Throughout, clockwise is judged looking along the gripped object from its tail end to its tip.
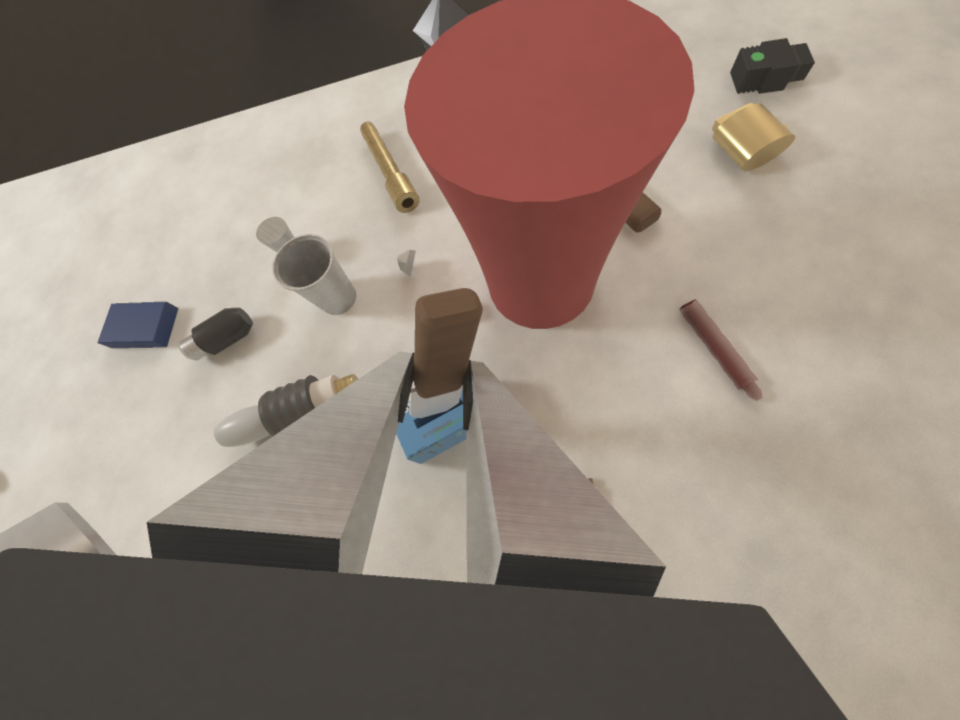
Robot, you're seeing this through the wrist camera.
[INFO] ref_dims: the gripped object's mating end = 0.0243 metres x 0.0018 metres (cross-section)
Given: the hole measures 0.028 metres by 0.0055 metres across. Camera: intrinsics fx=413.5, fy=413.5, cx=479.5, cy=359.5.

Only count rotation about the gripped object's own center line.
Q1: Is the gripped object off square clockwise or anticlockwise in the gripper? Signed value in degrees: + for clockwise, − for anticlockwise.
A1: -24
